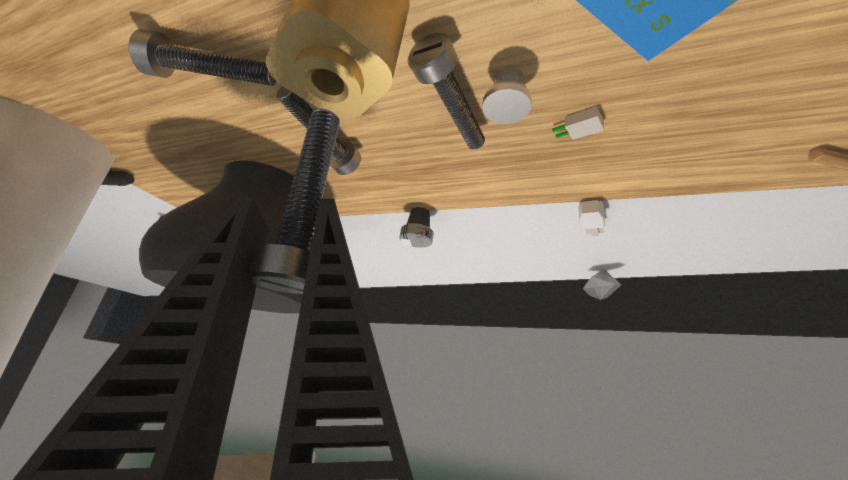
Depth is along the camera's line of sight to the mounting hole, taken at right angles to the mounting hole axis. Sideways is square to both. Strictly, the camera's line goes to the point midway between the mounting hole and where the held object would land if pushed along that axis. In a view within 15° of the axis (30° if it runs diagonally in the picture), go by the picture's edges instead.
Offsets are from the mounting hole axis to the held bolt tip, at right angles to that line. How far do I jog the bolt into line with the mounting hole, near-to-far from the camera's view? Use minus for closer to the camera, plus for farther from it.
-4 mm
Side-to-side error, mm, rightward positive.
3 mm
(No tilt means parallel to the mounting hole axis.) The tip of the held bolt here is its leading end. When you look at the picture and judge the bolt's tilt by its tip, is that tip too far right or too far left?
The tip is too far left.
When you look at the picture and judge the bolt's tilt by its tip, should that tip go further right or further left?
The tip should go further right.
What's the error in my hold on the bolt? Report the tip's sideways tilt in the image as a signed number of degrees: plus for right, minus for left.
-2°
